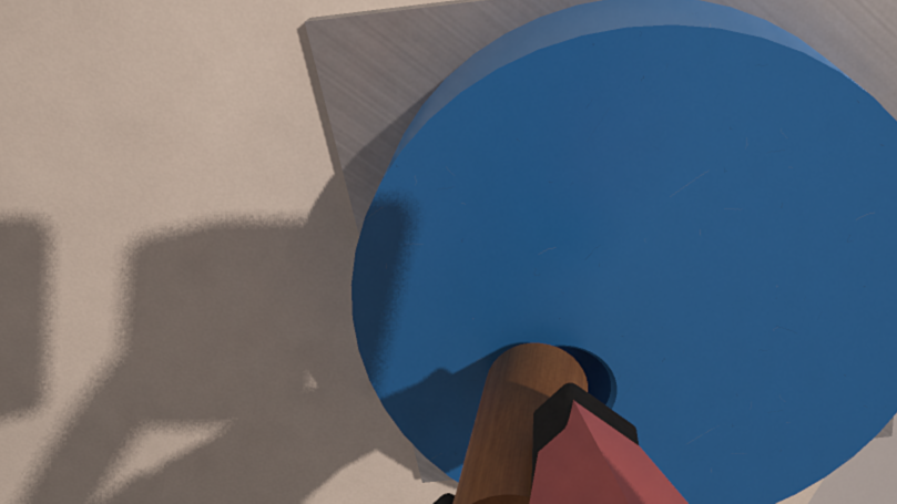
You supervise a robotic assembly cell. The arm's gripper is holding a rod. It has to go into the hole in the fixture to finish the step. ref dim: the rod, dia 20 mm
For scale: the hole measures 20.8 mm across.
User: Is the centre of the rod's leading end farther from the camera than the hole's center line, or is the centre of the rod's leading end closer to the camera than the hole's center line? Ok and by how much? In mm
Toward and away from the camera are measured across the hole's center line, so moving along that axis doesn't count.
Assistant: 4.2 mm closer
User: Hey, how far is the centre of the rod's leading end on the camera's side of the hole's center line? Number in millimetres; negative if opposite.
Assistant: 4.2
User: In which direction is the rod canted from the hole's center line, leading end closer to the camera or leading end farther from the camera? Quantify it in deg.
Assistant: 8 degrees farther
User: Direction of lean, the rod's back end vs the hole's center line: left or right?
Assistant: left
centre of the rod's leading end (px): [536, 389]
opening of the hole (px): [560, 391]
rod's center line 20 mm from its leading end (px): [527, 452]
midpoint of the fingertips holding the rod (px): [523, 474]
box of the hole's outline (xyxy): [508, 349, 611, 431]
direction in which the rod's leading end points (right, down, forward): [0.05, -0.28, 0.96]
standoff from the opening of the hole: 4.3 mm
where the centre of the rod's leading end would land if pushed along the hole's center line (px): [536, 375]
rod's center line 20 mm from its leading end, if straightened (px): [535, 465]
